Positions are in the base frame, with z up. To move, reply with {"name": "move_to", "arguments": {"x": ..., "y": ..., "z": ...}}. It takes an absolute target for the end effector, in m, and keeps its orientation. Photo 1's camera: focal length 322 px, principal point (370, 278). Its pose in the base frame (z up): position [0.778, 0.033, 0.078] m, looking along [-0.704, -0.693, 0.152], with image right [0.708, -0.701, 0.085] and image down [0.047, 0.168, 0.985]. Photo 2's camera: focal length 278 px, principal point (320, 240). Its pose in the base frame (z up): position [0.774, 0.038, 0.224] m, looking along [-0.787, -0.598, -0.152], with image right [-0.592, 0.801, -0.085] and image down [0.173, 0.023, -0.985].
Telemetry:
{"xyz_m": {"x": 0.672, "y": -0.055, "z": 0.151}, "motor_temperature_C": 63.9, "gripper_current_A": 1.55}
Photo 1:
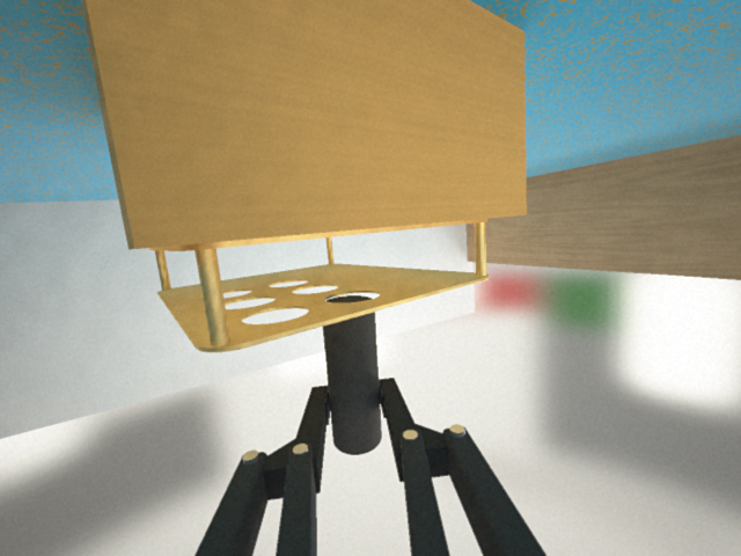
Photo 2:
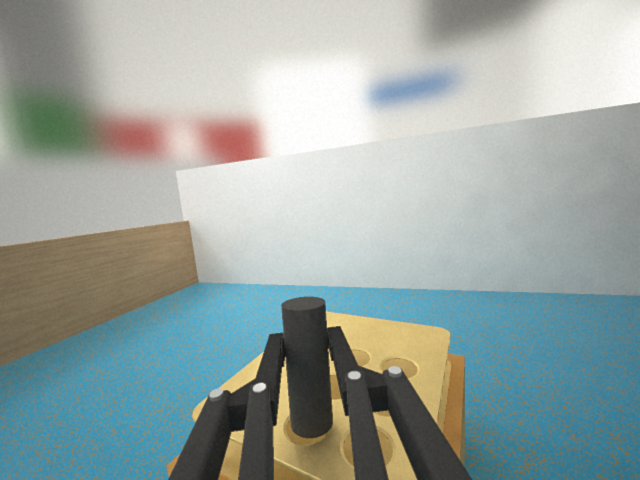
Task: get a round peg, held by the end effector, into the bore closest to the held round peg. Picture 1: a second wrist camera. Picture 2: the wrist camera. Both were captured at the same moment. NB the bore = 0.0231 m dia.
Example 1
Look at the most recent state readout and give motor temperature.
63.9 C
